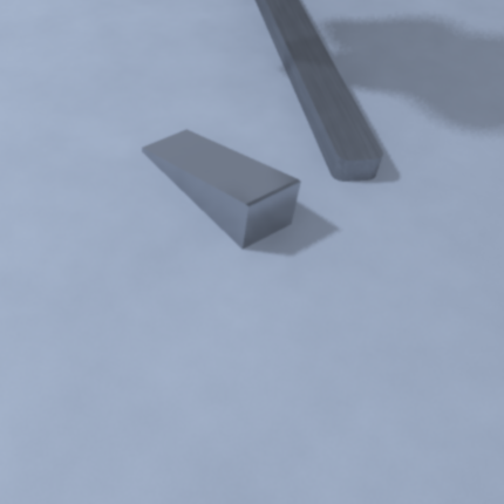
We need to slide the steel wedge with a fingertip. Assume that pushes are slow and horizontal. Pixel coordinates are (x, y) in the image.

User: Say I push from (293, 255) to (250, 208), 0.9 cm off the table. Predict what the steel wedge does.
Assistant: It slides along with almost no turn.
